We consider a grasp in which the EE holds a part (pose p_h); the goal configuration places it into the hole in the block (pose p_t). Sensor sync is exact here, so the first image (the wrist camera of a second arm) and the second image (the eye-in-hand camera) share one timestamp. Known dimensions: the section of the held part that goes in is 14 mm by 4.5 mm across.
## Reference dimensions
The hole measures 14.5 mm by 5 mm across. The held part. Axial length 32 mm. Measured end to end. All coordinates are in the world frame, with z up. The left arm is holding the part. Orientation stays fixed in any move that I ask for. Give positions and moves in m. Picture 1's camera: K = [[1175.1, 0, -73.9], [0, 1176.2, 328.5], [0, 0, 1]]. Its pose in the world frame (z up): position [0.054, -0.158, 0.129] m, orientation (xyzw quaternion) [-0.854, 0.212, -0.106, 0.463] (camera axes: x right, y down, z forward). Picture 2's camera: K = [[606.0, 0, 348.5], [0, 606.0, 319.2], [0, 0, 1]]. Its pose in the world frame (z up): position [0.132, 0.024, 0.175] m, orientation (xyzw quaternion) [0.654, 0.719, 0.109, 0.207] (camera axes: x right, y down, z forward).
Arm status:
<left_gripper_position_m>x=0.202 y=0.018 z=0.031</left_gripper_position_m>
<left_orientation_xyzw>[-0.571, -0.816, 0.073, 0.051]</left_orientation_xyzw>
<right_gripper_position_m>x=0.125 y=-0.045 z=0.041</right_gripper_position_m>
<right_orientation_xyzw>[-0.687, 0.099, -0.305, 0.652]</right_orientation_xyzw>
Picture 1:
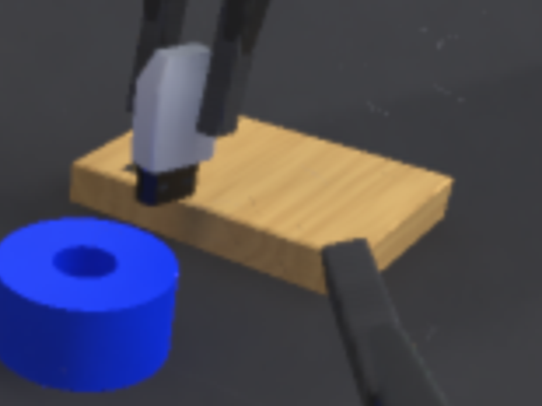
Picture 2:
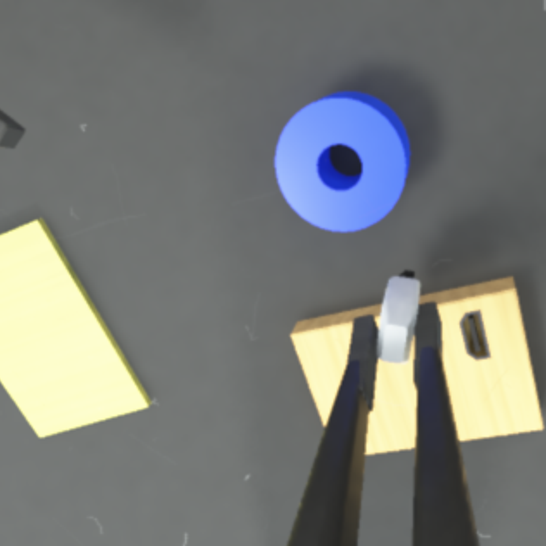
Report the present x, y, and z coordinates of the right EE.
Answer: x=0.125 y=-0.045 z=0.041
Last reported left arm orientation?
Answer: [-0.571, -0.816, 0.073, 0.051]
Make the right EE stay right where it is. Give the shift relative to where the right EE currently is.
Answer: x=0.000 y=0.000 z=0.000
